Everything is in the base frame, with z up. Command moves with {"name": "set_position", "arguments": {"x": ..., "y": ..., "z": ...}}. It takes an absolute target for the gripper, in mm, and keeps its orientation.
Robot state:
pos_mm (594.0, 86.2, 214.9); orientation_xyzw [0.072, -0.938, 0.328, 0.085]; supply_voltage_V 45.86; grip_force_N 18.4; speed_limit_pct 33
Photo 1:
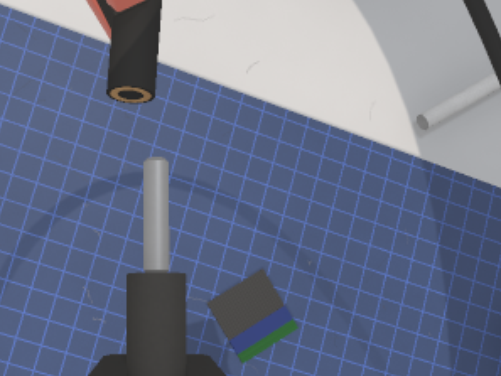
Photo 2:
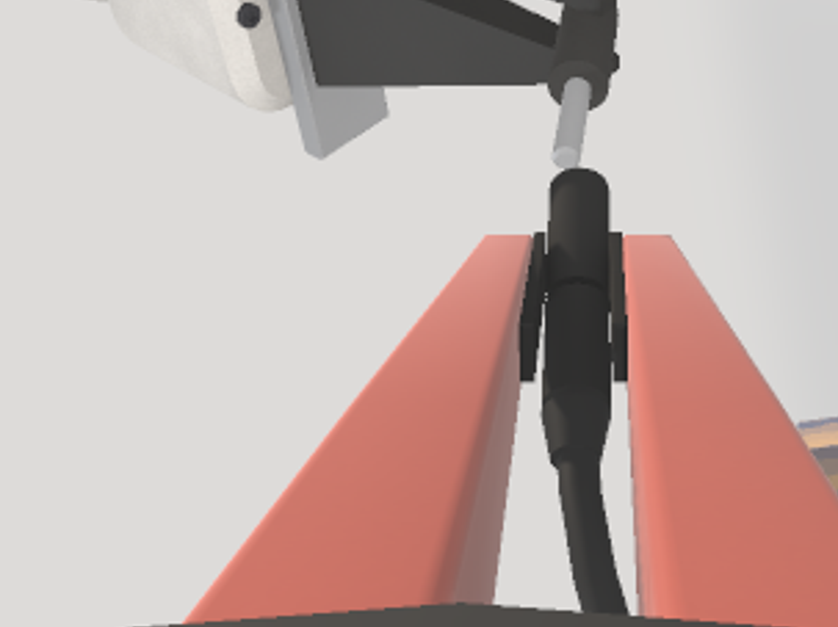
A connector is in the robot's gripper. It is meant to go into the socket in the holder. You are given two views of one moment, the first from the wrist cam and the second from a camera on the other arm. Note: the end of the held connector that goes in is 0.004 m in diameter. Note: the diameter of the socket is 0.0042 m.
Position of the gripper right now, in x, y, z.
(594.0, 86.2, 214.9)

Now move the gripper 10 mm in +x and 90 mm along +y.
{"name": "set_position", "arguments": {"x": 604.0, "y": 176.2, "z": 214.9}}
